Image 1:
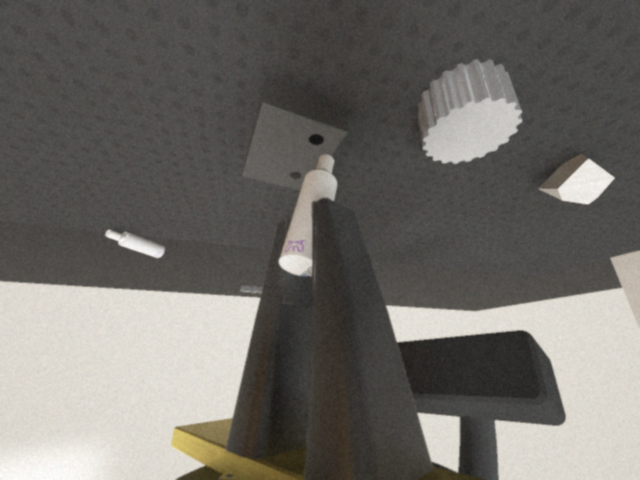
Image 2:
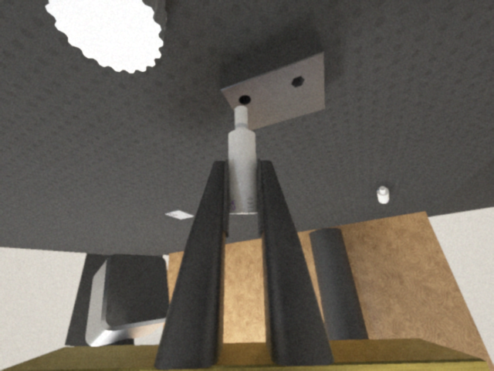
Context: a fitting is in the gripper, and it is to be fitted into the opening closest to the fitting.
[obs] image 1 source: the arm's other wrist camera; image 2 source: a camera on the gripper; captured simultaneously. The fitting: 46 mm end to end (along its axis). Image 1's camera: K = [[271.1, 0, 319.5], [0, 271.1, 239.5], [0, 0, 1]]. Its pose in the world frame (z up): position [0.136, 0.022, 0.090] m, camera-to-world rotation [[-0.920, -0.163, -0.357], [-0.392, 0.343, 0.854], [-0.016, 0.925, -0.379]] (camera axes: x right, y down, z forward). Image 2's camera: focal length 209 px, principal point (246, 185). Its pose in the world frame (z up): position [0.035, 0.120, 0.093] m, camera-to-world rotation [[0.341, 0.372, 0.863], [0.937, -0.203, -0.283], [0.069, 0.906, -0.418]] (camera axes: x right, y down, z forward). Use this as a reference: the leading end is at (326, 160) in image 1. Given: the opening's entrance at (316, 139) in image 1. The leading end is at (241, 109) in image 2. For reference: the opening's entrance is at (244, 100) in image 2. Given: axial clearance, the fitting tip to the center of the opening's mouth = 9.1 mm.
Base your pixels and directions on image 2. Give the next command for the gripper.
Tilt the fitting's rear end 3 degrees right and 15 degrees towards the camera, pivoting on its leading end. Shift the fitting 2.1 mm right and 3.6 mm away from the camera. Then guide it straight in.
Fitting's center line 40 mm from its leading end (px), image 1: (303, 247)
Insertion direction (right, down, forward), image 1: [0.02, -0.93, 0.38]
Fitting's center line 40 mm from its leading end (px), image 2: (243, 198)
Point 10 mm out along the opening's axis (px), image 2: (246, 116)
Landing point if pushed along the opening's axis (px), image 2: (239, 94)
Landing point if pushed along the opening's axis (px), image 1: (326, 141)
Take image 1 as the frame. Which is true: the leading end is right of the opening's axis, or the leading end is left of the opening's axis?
Right
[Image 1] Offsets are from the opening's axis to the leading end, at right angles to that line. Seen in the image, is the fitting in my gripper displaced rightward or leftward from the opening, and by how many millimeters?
Rightward, 4.1 mm
